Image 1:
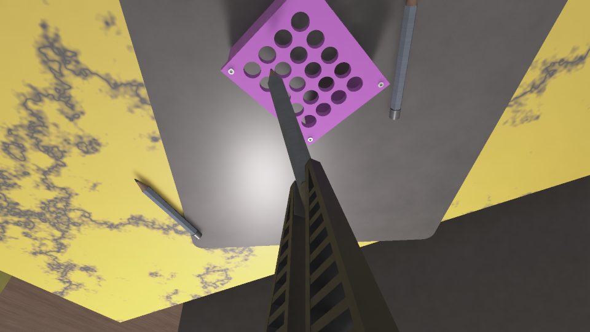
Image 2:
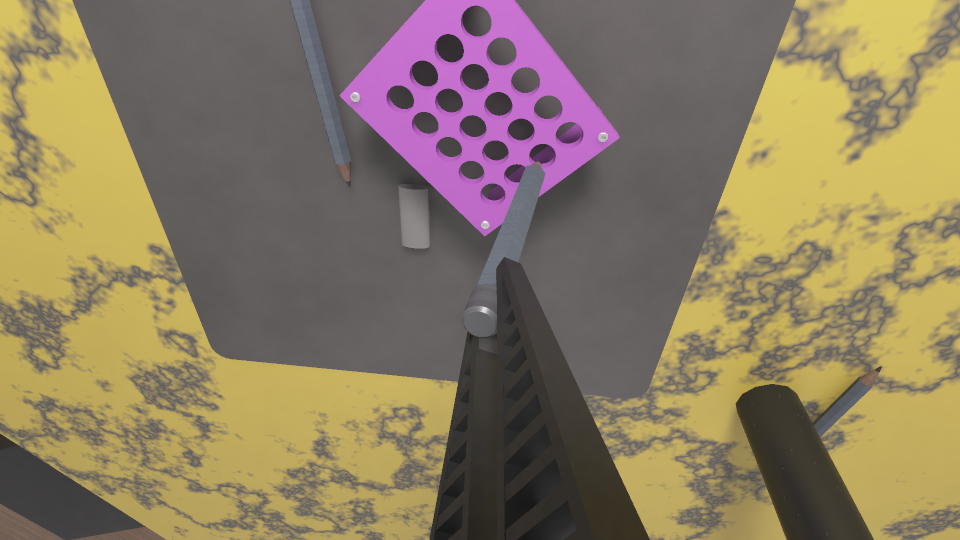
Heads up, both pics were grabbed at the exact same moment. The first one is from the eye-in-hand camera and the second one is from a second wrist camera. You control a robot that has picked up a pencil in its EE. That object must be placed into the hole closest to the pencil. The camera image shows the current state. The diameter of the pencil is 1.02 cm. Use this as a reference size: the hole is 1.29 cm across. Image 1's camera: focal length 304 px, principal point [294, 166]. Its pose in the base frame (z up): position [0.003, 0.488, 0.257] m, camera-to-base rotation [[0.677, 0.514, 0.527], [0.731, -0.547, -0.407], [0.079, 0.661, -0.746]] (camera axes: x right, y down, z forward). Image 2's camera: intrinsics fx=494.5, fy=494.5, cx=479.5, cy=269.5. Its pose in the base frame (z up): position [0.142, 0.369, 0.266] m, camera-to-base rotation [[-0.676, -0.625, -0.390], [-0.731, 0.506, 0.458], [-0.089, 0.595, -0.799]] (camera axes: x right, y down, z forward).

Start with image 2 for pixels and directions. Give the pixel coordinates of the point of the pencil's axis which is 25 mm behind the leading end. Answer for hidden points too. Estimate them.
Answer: [531, 182]

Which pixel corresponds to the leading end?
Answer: [538, 161]

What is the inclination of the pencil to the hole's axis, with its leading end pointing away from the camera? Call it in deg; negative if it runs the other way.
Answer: 5

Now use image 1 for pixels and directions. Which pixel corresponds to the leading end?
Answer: [271, 69]

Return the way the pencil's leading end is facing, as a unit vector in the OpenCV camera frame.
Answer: [-0.21, -0.70, 0.68]

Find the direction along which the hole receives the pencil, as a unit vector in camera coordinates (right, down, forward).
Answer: [-0.08, -0.66, 0.75]

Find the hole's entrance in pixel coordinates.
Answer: [267, 55]

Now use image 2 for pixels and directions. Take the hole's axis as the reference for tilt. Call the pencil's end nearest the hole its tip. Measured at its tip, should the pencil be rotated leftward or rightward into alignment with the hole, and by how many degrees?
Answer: Leftward, 7°

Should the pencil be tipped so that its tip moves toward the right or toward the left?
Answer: Its tip should move toward the left.

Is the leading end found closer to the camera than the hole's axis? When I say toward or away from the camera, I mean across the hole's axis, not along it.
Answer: yes

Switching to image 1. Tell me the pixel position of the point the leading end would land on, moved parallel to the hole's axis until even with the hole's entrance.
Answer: [270, 60]

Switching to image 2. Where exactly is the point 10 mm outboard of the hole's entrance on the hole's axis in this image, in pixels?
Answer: [542, 165]

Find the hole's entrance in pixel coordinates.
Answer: [542, 156]

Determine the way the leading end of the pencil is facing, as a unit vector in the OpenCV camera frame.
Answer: [0.22, -0.52, 0.82]

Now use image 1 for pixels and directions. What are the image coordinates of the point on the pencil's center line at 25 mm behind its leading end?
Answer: [277, 88]

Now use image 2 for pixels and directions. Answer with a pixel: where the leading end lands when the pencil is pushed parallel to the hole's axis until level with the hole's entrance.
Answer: [538, 148]

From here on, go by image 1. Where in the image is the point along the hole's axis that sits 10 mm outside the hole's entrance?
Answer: [267, 60]

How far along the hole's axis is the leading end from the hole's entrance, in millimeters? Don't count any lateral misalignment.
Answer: 15.1 mm

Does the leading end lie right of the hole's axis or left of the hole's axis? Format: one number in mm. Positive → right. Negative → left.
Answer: 2.2

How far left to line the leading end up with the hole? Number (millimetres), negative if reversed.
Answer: 2.2

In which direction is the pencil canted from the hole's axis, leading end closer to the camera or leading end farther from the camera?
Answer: closer

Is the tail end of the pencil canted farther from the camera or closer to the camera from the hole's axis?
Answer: farther

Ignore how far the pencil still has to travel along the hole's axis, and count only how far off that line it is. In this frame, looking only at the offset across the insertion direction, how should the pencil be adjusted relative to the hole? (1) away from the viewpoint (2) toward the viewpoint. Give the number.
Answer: 2

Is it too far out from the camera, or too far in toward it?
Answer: Too far out from the camera, 4.0 mm.
